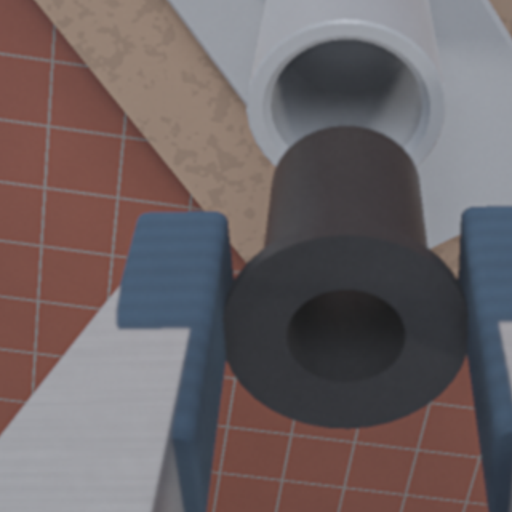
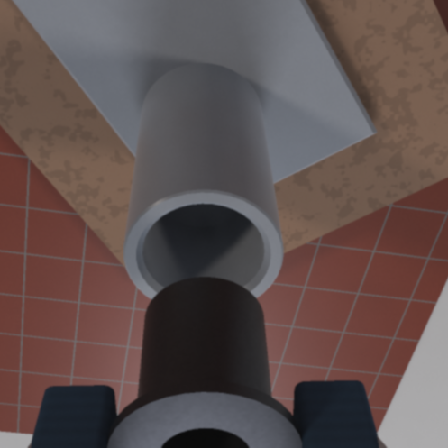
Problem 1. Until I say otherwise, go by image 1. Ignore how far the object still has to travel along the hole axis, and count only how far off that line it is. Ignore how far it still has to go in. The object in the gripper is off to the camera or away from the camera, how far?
Away from the camera, 1 mm.

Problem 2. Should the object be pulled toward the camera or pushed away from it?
pulled

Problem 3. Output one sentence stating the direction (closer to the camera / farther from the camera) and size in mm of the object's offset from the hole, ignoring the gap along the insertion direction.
The object is 1 mm farther from the camera.
